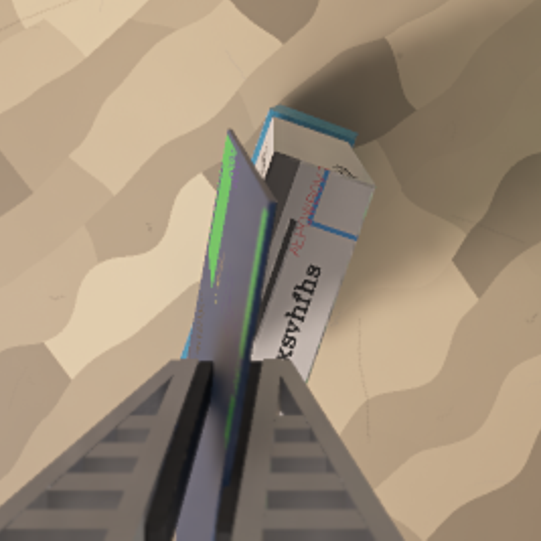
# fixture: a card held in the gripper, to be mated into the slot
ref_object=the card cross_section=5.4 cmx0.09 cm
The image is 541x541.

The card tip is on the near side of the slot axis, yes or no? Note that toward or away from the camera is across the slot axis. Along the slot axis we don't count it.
yes

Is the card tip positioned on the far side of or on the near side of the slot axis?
near side

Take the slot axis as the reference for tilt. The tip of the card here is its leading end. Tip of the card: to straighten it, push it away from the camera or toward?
Toward

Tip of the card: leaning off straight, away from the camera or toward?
Away

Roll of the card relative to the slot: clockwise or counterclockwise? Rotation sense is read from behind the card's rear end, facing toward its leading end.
counterclockwise

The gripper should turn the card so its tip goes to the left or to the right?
So the tip goes to the right.

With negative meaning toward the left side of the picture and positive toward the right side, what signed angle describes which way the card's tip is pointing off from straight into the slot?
-5°

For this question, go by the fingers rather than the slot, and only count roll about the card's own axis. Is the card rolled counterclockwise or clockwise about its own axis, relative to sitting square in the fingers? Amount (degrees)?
clockwise, 10°
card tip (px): [206, 259]
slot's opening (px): [250, 344]
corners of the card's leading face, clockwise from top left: [226, 134], [230, 135], [185, 389], [181, 389]
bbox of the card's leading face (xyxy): [181, 134, 230, 389]
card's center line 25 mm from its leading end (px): [209, 296]
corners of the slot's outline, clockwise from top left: [289, 223], [295, 225], [209, 468], [203, 466]
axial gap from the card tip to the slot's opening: 2.8 mm
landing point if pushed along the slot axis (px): [207, 255]
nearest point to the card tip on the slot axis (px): [249, 350]
